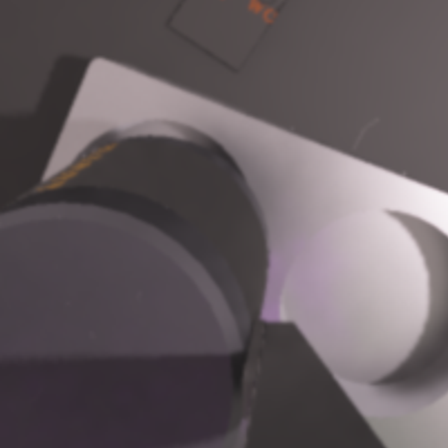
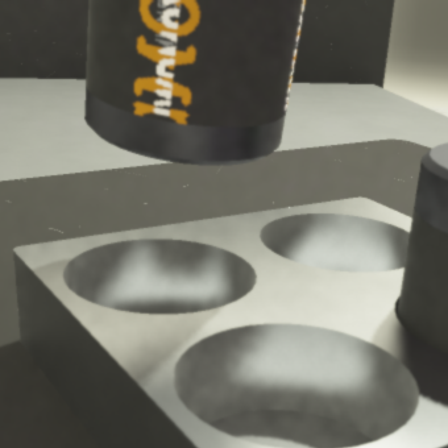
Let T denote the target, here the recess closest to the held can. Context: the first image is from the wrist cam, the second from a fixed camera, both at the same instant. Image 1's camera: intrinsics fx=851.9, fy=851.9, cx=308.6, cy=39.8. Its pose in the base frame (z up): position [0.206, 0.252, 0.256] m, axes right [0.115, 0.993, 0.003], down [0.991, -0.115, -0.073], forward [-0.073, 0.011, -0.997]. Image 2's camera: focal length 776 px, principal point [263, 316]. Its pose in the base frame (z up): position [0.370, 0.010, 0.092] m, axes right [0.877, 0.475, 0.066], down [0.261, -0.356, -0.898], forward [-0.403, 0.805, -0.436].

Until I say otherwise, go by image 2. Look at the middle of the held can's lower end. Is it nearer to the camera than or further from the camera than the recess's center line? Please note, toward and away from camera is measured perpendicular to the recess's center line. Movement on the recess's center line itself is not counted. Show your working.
Image 2: leading end at [183, 132], recess at [161, 272]
Image 1: leading end at [153, 250], recess at [153, 220]
Let g be the gap along the axis, d the offset away from image 2's camera, and s the offset to the right in image 2
s ≈ 6.3 mm
In image 2 it looks 42.8 mm out along the axis: 0.92 g + 0.39 d - 0.01 s = 42.8
In image 1 it looks 4.2 mm out along the axis: 0.22 g - 0.97 d - 0.06 s = 4.2
Solving: g = 44.3 mm, d = 5.3 mm
So: further
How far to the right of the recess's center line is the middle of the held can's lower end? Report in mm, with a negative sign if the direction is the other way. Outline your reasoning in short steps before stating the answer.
Leading end at [183, 132], recess at [161, 272]
Gap along the axis ≈ 44.3 mm
Pushed straight in, it lands at [181, 266]
Its miss has a component of 19.5 px to the right
Scale that way ≈ 3.09 px/mm
Offset = 19.5 / 3.09 = 6.3 mm
So: +6.3
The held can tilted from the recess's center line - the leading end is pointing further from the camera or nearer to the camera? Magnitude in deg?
5 degrees further
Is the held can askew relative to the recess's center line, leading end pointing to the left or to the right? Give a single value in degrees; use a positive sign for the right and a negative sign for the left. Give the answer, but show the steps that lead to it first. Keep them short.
Leading end at [183, 132]
30 mm back along its center line: [194, 30]
If it were straight, that would be at [186, 28]
The difference has a component of 8.3 px to the right
At about 3.5 px/mm, that's 8.3 / 3.5 = 2.4 mm
Its back end leans asin(2.4 / 30) = 5° that way, so its leading end points to the left
So: -5
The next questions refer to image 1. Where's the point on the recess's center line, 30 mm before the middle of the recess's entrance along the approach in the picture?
[133, 236]
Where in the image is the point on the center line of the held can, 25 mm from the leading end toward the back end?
[132, 282]
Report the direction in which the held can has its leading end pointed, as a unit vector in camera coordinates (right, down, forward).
[0.01, -0.04, 1.00]
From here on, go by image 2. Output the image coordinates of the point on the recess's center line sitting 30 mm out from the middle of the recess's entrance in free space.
[162, 182]
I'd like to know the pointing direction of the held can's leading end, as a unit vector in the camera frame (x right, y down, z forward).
[-0.15, 0.85, 0.50]
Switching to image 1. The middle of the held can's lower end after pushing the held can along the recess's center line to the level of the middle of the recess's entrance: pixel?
[179, 225]
